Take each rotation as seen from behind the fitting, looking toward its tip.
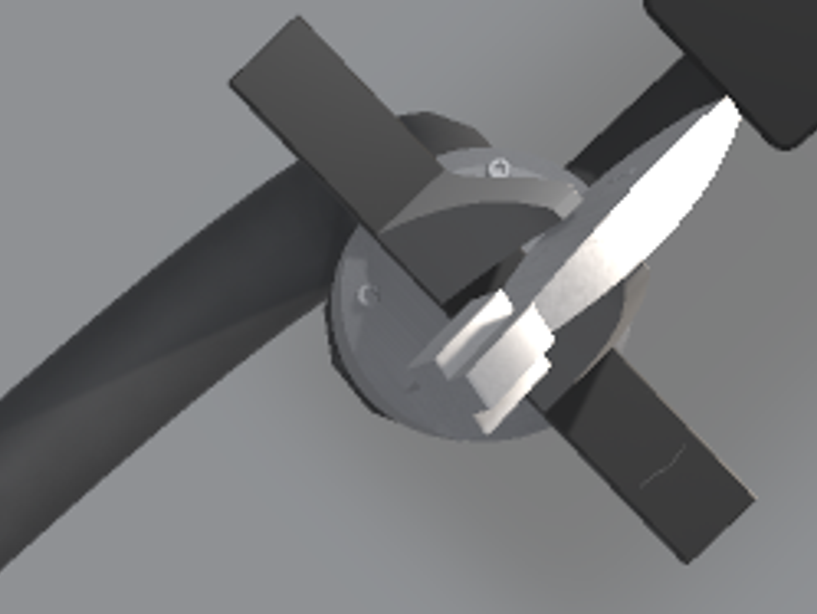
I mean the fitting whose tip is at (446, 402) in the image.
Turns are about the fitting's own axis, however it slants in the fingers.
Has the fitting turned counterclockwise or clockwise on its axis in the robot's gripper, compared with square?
Counterclockwise
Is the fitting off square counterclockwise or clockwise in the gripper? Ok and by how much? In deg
Counterclockwise, 15 degrees
